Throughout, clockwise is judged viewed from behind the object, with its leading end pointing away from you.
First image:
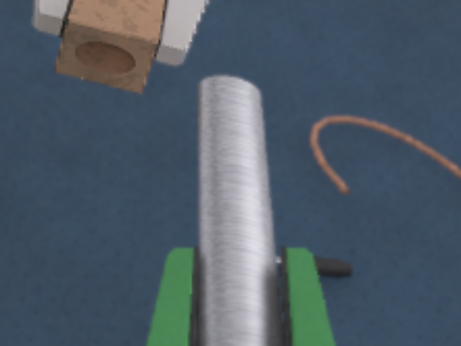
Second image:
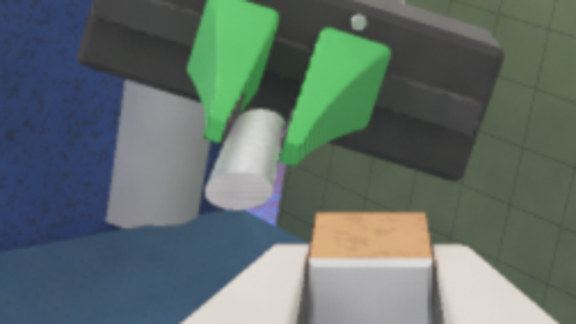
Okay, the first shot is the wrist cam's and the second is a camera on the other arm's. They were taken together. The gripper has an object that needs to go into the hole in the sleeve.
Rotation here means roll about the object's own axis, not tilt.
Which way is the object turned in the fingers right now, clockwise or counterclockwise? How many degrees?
19.5 degrees clockwise
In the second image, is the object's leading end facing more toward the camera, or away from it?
Toward
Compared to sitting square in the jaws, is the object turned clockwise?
Yes
